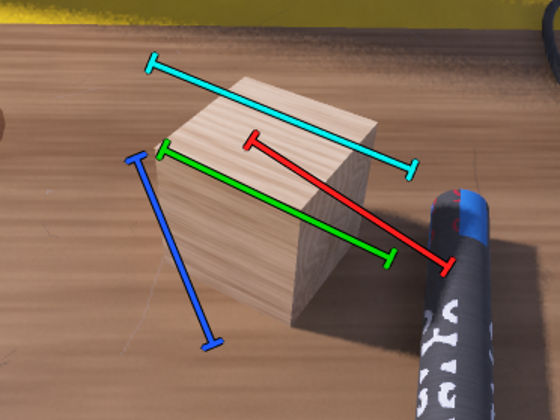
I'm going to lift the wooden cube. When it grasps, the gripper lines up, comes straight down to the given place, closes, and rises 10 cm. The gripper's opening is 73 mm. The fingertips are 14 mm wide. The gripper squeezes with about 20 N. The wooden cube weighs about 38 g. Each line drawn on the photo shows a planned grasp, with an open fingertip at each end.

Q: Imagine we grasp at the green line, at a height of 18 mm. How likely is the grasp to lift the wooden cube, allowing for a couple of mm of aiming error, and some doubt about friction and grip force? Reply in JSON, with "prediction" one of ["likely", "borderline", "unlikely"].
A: {"prediction": "likely"}
